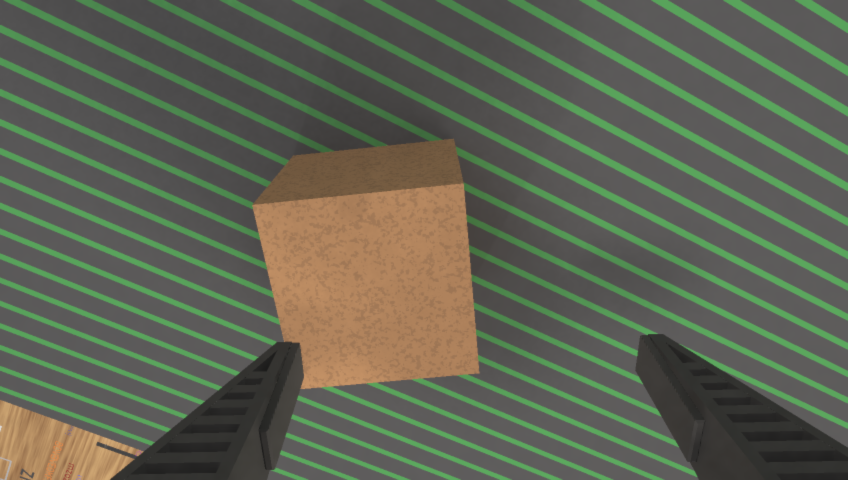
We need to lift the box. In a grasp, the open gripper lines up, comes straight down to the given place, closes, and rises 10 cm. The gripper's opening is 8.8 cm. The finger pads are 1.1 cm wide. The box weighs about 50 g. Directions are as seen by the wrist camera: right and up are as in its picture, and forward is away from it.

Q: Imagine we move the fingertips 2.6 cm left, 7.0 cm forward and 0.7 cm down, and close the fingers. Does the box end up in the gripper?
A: No.

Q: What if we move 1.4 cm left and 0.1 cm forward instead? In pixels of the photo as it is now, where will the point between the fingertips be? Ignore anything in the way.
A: (414, 355)

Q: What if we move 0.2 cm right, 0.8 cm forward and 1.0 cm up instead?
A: (473, 313)
